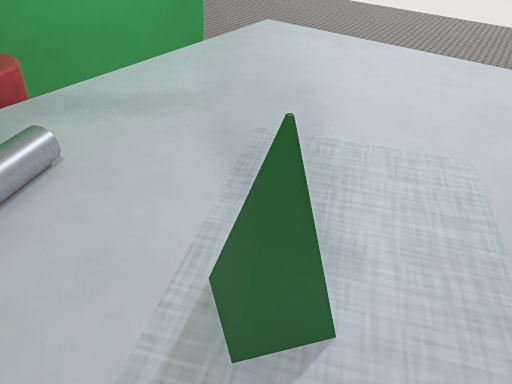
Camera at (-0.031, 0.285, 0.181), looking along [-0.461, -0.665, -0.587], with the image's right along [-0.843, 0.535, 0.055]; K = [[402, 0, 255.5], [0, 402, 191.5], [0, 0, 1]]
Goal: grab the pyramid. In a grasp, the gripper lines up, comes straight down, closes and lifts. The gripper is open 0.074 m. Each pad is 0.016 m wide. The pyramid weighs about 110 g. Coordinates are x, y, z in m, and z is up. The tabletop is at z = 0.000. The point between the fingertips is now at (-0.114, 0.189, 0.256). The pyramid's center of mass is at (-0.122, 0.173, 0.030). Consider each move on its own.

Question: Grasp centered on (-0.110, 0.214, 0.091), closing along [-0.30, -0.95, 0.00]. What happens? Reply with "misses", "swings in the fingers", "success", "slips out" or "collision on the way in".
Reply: collision on the way in

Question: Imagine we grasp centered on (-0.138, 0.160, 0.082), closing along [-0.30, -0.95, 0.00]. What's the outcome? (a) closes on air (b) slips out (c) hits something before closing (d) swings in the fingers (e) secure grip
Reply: e

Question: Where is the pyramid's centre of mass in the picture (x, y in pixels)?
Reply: (272, 268)

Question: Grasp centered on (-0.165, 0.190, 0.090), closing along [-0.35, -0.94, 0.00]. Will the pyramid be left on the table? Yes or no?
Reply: Yes

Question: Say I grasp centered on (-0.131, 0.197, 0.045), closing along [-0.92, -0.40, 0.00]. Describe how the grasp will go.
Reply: It slips out as the fingers close.

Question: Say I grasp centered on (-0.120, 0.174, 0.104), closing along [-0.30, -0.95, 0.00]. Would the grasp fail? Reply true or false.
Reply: false

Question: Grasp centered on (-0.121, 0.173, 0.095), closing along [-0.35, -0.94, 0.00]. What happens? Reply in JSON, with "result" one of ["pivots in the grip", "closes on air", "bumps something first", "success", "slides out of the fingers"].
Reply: {"result": "success"}

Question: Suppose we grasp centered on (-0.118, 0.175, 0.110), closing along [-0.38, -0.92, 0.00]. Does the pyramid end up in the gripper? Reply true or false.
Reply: true

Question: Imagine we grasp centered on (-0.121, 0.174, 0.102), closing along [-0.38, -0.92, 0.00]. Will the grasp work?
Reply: Yes

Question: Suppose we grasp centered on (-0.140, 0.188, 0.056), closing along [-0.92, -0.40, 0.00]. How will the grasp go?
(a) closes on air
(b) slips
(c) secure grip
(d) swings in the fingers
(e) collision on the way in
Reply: b

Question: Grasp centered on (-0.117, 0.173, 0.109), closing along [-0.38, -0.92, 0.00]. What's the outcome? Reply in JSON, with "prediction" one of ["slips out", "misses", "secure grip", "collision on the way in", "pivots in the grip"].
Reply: {"prediction": "secure grip"}
